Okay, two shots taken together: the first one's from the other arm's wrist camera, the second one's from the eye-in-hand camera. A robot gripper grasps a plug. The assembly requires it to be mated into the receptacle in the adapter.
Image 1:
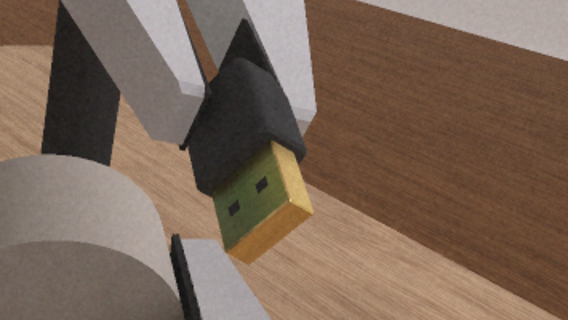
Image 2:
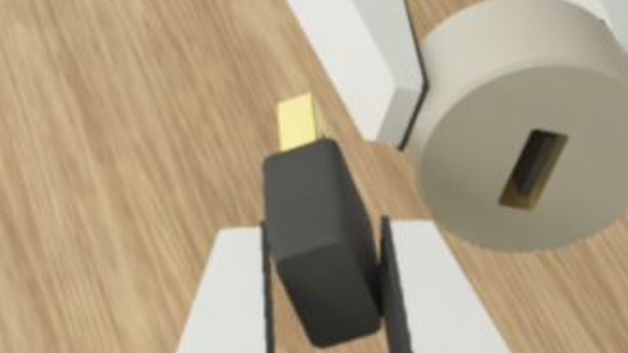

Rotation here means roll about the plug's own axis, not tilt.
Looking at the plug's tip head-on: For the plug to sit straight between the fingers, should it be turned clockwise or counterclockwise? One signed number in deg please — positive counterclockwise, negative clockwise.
+19

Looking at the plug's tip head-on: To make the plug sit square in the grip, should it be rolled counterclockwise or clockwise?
counterclockwise

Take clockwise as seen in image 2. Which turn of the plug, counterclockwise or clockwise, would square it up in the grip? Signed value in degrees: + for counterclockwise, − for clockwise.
-19

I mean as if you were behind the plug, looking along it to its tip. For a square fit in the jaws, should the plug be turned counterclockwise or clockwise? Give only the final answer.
clockwise
